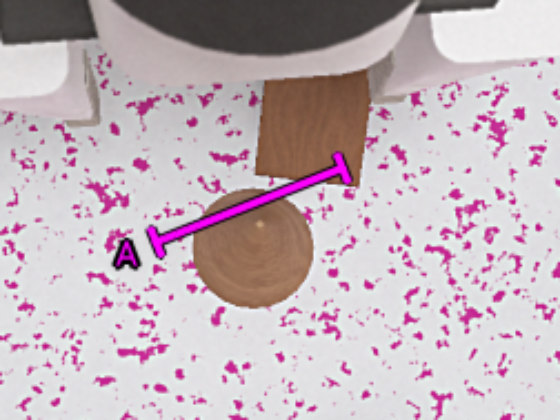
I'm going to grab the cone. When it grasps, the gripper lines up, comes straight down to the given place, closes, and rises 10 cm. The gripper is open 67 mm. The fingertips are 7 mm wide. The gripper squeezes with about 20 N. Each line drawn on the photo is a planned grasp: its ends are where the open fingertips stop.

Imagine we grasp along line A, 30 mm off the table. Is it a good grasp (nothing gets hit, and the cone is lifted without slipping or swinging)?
No.
